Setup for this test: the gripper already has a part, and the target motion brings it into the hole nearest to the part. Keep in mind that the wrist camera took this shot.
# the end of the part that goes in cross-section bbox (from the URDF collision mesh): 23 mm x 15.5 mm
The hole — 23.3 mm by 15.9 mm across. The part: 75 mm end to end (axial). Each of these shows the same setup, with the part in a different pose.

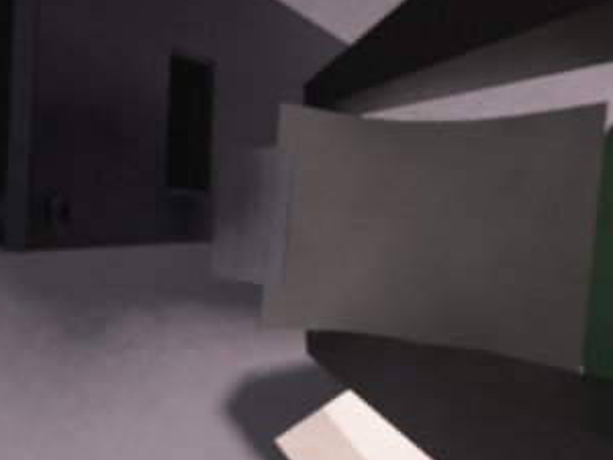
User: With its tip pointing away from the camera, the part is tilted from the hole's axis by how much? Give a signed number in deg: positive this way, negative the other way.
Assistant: -1.3
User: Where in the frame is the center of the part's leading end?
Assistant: [231, 210]

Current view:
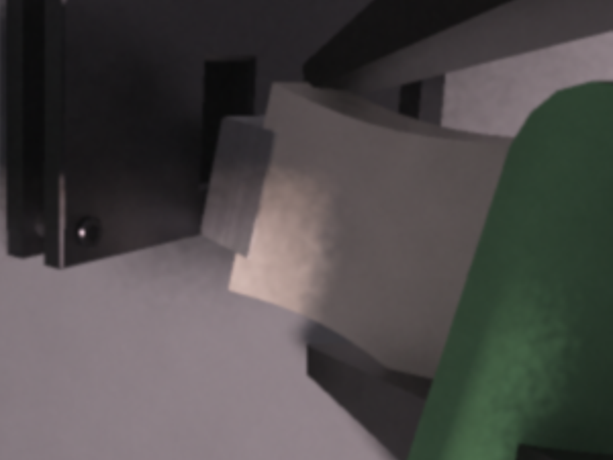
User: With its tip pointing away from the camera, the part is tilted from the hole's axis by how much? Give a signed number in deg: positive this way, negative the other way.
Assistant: +12.0
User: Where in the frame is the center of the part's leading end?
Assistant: [240, 173]

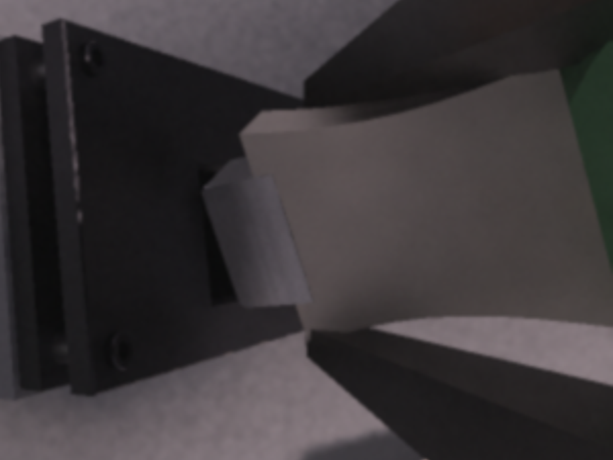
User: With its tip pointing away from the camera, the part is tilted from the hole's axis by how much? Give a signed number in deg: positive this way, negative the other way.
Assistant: -2.9
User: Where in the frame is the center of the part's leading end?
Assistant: [232, 232]

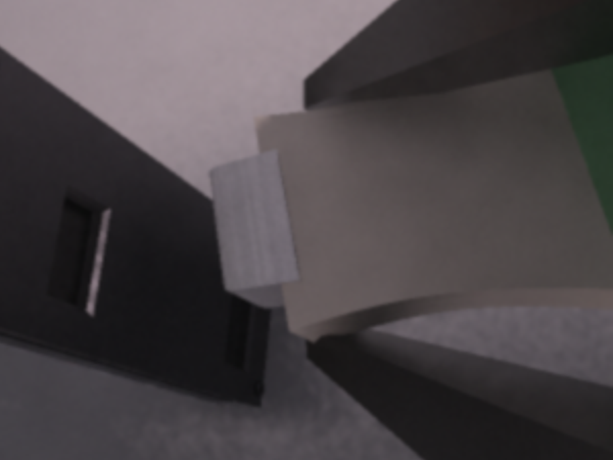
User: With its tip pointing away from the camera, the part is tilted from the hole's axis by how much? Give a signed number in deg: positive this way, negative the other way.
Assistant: -3.4
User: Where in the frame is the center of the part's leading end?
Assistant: [234, 239]

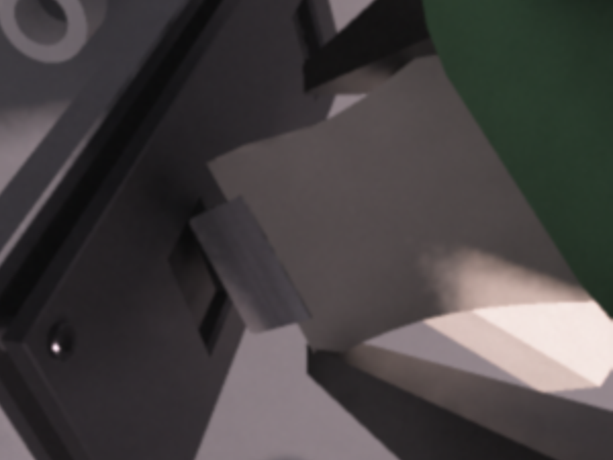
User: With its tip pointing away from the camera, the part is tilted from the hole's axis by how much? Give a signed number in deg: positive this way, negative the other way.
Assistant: +15.5
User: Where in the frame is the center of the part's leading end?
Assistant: [239, 263]

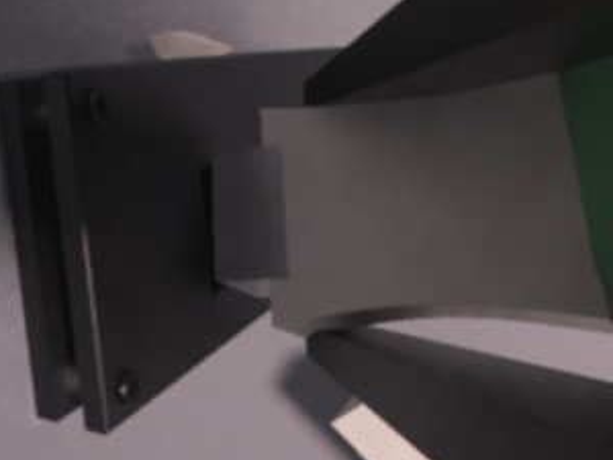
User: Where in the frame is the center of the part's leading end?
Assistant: [232, 228]

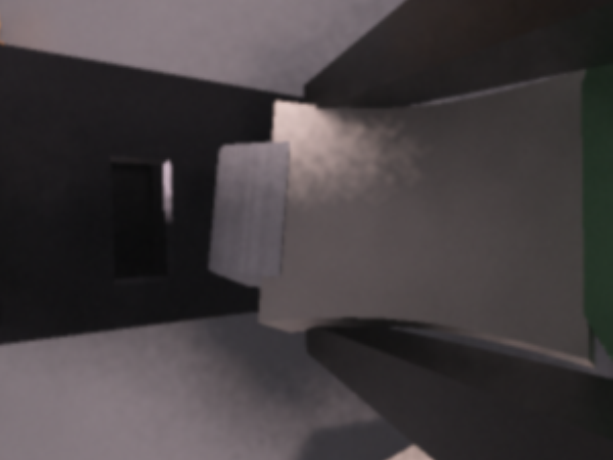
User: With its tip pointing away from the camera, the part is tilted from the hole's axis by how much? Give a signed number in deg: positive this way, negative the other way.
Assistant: -11.0
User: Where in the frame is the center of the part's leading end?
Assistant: [231, 217]
